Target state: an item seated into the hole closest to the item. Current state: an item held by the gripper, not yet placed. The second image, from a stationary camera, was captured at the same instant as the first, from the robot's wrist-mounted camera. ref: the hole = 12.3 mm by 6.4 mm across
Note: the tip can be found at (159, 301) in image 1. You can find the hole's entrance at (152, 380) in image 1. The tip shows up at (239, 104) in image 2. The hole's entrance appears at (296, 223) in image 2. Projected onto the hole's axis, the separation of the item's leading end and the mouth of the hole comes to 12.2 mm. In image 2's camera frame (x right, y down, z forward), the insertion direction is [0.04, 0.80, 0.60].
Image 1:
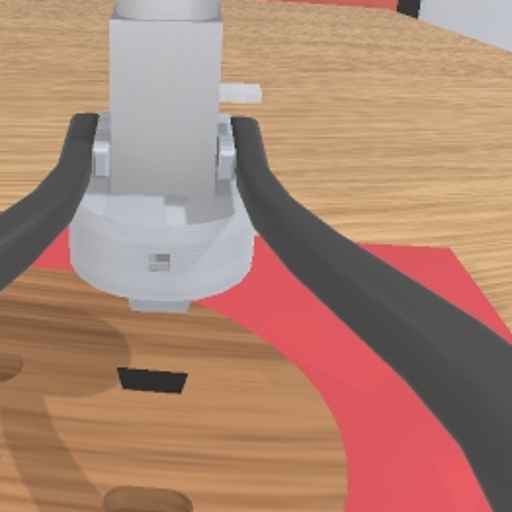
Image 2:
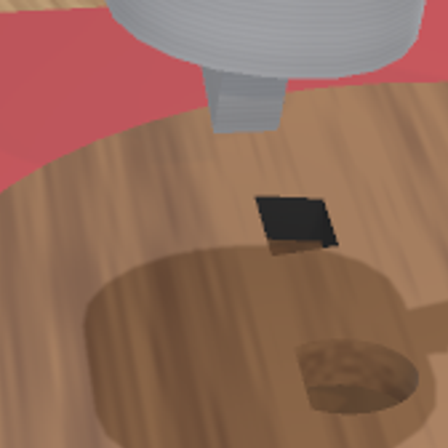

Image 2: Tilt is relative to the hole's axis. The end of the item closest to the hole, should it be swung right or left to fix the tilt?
It should be swung right.
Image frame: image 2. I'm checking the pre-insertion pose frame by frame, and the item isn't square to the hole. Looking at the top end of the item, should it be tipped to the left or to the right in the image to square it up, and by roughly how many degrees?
To the left, about 7°
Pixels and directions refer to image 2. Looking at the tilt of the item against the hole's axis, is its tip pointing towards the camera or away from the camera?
Away
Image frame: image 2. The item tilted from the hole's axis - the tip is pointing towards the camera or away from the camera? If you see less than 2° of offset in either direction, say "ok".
Away
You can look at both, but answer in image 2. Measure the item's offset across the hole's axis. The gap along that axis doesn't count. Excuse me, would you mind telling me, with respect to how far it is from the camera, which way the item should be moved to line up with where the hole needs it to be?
Farther from the camera
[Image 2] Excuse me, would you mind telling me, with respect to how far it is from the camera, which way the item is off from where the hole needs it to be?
Too near the camera
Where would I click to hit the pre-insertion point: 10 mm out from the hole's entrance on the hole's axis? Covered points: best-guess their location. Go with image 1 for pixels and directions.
(158, 331)
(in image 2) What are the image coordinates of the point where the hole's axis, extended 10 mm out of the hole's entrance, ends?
(302, 124)
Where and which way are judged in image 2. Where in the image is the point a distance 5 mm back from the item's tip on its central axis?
(248, 54)
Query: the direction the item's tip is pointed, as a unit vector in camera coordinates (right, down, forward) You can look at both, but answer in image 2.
[-0.08, 0.75, 0.66]
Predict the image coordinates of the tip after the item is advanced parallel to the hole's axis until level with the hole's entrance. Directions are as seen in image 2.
(234, 226)
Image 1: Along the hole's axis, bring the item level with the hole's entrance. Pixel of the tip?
(152, 361)
